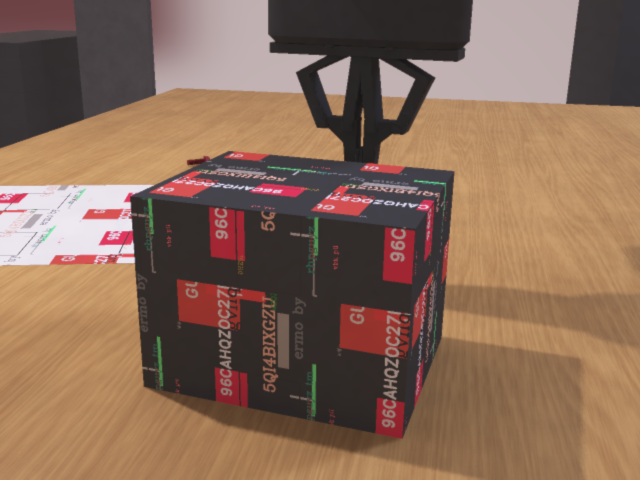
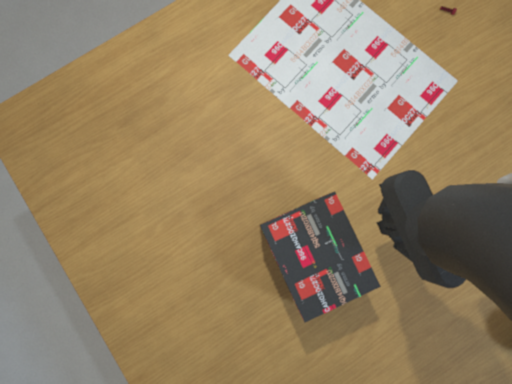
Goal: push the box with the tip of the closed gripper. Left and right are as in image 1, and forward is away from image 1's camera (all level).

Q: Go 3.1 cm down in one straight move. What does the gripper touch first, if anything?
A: Nothing
